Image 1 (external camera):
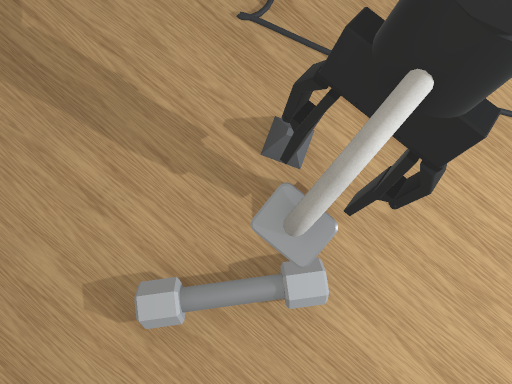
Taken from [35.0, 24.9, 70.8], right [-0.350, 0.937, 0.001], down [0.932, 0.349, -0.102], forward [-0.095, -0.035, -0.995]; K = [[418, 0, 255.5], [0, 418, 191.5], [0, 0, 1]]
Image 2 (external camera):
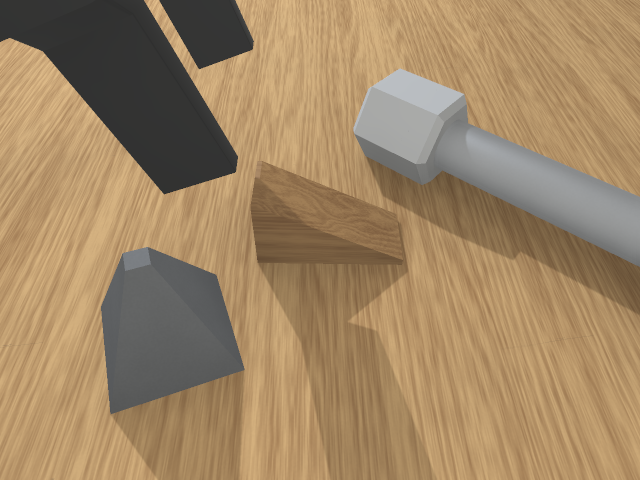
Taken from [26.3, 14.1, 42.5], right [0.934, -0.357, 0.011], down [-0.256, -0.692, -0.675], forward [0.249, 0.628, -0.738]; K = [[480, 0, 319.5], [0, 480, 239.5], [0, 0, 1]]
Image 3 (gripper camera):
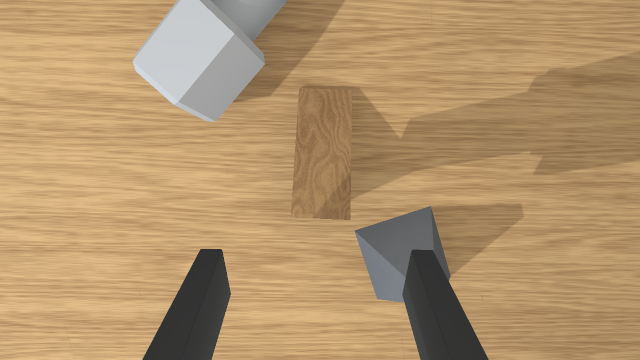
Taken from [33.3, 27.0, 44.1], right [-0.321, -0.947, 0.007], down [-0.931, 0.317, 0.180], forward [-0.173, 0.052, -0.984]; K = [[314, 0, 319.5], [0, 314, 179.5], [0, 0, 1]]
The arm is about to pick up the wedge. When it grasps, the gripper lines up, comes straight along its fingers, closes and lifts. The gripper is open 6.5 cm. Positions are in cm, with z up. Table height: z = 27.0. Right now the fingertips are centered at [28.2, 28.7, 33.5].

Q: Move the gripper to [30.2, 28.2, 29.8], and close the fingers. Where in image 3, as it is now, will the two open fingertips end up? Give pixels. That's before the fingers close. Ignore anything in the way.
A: [244, 194] and [384, 195]

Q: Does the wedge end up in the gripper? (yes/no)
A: yes
